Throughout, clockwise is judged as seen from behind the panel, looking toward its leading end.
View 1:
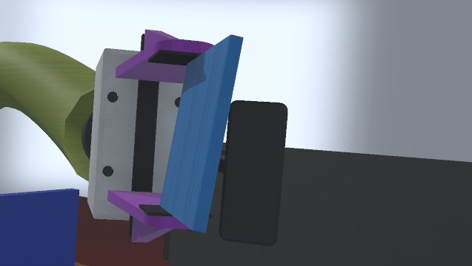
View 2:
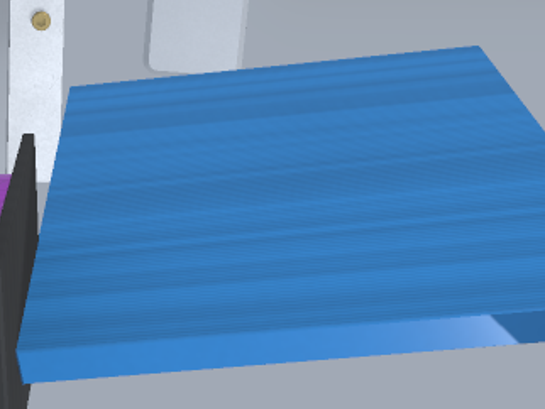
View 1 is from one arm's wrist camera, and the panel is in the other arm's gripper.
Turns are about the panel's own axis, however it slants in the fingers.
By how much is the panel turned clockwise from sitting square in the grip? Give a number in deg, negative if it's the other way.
-7
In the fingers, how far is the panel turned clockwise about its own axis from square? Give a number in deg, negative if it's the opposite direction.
-7
